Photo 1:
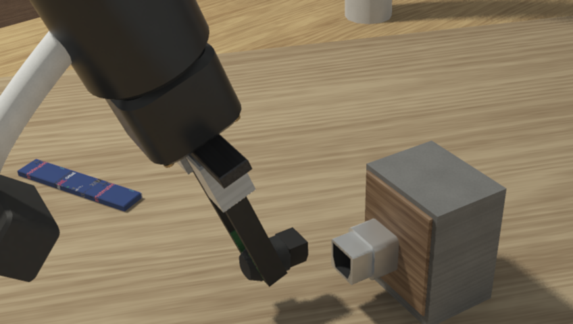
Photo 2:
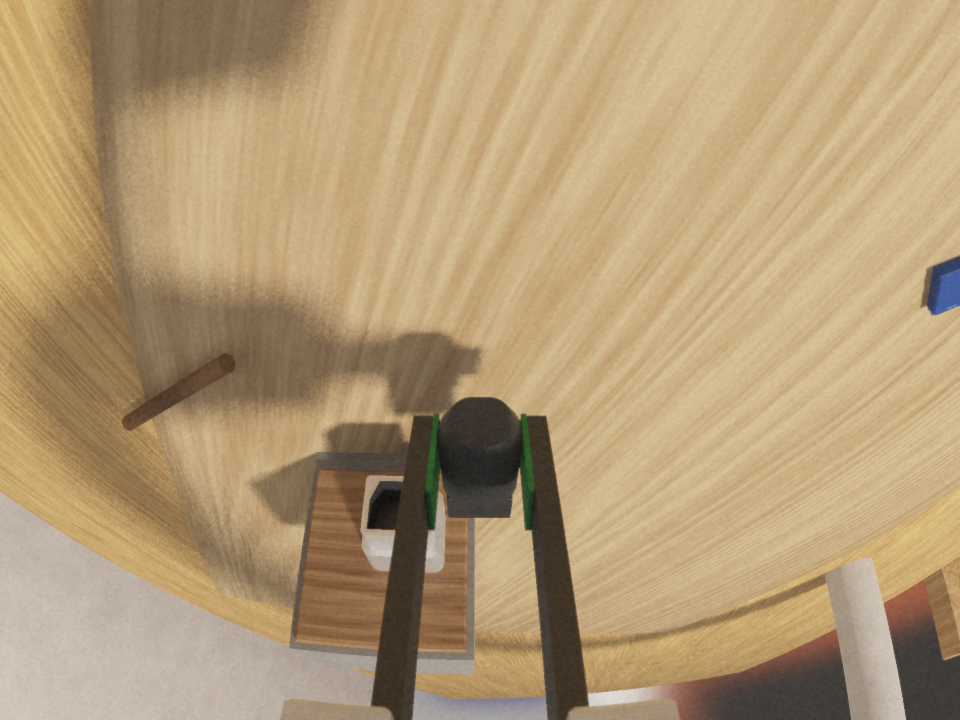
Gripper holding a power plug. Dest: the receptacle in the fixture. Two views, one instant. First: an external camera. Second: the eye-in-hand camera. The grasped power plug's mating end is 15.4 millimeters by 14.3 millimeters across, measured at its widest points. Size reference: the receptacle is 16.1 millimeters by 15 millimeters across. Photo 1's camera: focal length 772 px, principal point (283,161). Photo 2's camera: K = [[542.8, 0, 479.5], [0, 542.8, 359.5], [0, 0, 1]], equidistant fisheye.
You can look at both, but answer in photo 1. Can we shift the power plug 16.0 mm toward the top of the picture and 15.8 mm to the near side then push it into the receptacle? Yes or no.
No. That move goes the wrong way. Shift the power plug 16.0 mm toward the bottom of the picture and 15.8 mm to the near side. Then slide it straight in.
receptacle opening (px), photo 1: (341,262)
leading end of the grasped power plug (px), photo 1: (300,245)
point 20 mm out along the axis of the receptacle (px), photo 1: (308,275)
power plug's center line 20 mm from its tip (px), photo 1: (268,258)
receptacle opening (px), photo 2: (397,505)
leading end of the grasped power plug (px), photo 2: (479,492)
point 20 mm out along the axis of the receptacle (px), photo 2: (387,472)
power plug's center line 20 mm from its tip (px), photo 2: (479,454)
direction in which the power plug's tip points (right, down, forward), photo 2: [-0.01, 0.64, 0.77]
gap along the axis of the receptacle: 10.7 mm
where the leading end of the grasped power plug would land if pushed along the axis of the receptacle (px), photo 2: (479,509)
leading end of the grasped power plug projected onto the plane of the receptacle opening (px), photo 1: (317,238)
